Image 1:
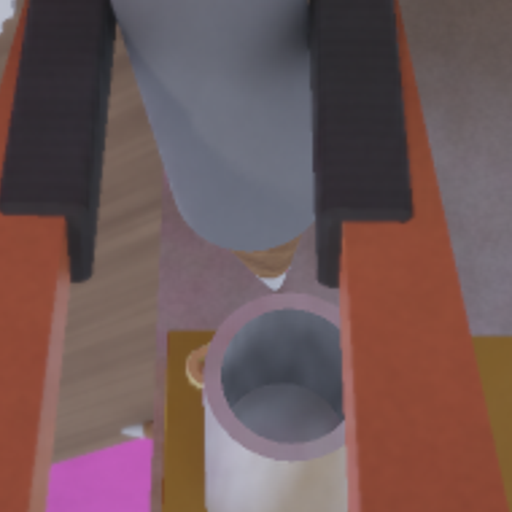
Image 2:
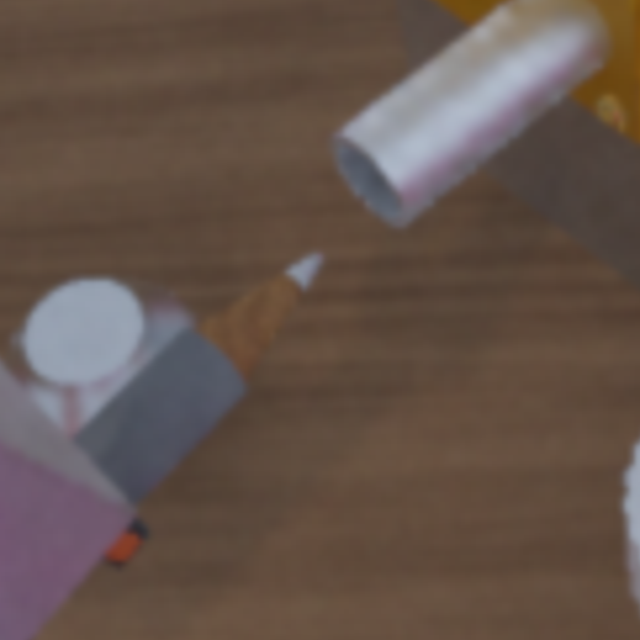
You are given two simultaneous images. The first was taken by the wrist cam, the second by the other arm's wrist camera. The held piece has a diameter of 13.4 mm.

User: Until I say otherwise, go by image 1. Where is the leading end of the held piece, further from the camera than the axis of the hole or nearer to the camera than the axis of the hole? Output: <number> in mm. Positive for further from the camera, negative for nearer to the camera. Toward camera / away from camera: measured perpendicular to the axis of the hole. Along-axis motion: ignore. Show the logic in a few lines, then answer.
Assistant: Image 1: leading end at x=274, y=282, hole at x=290, y=374
Image 2: leading end at x=319, y=256, hole at x=368, y=181
Let g be the gap along the axis, d the offset away from image 1's camera, and s the offset to the right in image 1
s ≈ -2.4 mm
In image 1 it looks 8.3 mm out along the axis: 0.33 g + 0.94 d + 0.02 s = 8.3
In image 2 it looks 12.9 mm out along the axis: 0.95 g + 0.28 d + 0.16 s = 12.9
Solving: g = 12.7 mm, d = 4.4 mm
Answer: 4.4
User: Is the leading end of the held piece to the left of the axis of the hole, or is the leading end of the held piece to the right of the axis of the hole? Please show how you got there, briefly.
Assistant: Leading end at x=274, y=282, hole at x=290, y=374
Gap along the axis ≈ 12.7 mm
Pushed straight in, it lands at x=271, y=330
Its miss has a component of 23.4 px to the left
Scale that way ≈ 9.91 px/mm
Offset = 23.4 / 9.91 = 2.4 mm
Answer: left
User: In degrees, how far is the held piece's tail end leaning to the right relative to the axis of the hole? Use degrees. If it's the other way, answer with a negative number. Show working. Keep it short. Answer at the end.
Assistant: Leading end at x=274, y=282
30 mm back along its center line: x=243, y=141
If it were straight, that would be at x=285, y=141
The difference has a component of 42.1 px to the left
At about 12.44 px/mm, that's 42.1 / 12.44 = 3.4 mm
Its tail end leans asin(3.4 / 30) = 7° that way, so its leading end points to the right
Answer: -7
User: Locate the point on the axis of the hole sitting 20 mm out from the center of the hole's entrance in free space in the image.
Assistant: x=298, y=301
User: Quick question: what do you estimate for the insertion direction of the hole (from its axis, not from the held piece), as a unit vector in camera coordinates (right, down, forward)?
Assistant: [0.00, 0.52, 0.85]
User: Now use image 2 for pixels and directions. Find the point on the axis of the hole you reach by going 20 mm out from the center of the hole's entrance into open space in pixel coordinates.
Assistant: x=269, y=260
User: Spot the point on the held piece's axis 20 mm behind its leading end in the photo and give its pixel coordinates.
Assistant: x=229, y=345
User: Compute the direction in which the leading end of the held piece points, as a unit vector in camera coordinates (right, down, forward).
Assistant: [0.61, -0.64, 0.46]
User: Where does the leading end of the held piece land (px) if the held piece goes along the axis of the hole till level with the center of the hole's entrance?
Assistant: x=381, y=206
